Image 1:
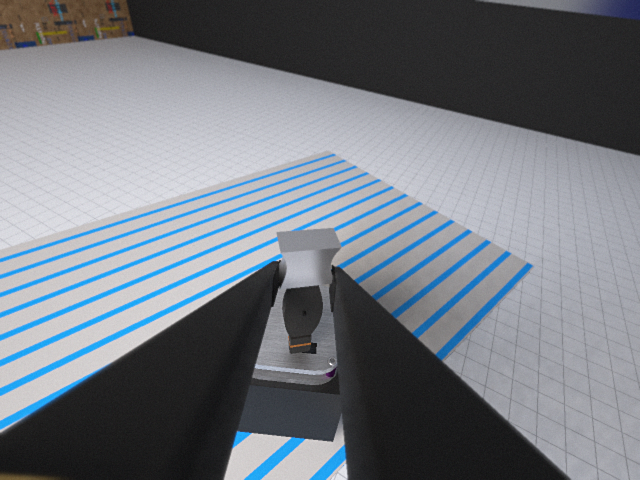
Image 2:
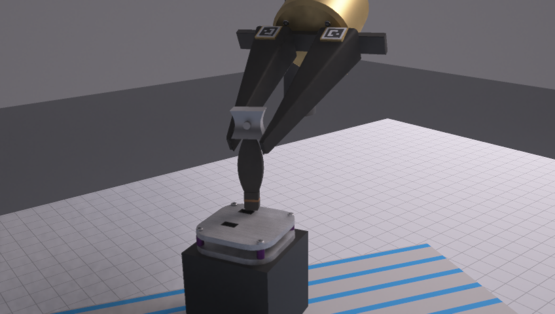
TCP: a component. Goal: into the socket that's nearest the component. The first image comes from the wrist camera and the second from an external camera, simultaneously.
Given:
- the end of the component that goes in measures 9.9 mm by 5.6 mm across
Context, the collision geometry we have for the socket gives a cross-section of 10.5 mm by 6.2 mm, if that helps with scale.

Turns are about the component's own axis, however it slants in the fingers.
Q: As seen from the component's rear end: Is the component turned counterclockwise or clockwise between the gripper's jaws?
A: Counterclockwise
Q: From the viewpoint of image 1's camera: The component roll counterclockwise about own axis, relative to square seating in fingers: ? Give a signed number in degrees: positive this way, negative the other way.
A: 15
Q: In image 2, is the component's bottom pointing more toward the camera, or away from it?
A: Away
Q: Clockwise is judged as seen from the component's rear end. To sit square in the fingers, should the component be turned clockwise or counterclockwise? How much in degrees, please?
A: 15° clockwise
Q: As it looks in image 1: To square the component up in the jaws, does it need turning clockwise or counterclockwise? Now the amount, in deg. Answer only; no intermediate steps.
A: 15° clockwise
